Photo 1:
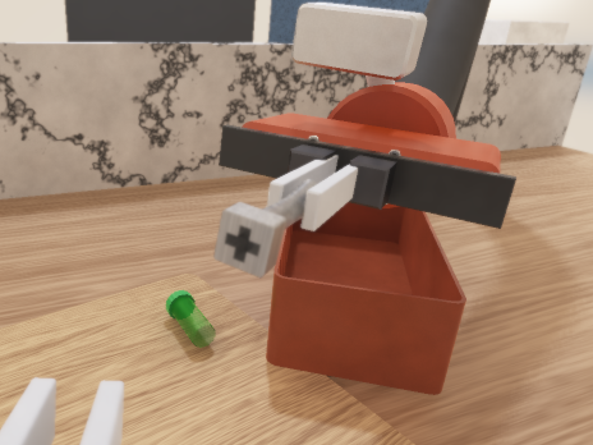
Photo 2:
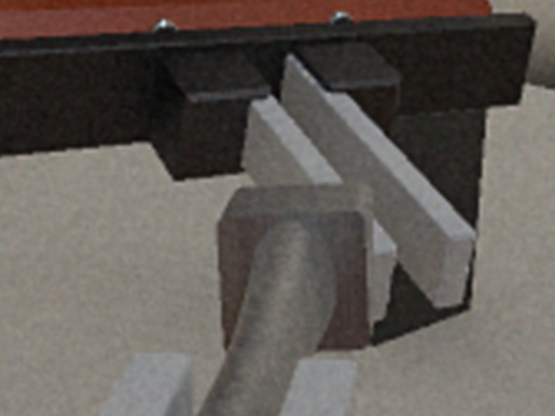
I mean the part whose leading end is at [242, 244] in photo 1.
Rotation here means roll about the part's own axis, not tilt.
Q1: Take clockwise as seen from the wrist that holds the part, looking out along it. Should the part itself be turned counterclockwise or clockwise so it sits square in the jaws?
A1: clockwise
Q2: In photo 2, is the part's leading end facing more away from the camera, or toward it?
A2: away
